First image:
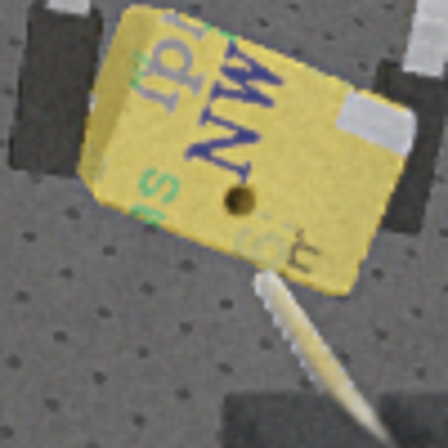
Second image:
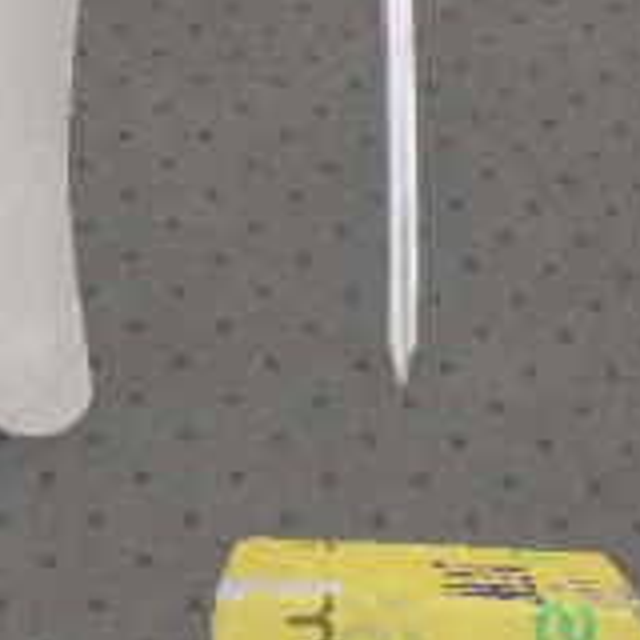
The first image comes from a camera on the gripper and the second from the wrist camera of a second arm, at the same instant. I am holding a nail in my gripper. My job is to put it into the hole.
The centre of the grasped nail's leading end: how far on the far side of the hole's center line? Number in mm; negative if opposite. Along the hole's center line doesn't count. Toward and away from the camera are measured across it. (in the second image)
6.0
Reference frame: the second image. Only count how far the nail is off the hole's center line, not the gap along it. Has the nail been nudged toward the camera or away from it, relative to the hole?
Away from it
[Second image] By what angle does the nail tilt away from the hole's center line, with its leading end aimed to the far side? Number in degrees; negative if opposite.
-3.3
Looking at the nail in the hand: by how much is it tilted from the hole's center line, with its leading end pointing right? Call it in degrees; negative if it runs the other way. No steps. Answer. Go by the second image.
0.0
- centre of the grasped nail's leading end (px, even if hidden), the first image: (260, 274)
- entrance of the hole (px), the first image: (241, 202)
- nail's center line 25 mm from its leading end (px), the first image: (296, 328)
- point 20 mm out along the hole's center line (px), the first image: (269, 226)
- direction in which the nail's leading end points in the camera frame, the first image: [0.07, -0.28, 0.96]
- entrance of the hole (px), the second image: (425, 556)
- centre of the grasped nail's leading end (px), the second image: (401, 386)
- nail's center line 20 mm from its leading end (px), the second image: (401, 175)
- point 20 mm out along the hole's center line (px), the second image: (430, 338)
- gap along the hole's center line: 15.1 mm
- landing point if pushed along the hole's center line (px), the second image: (397, 543)
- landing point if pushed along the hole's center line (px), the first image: (239, 254)
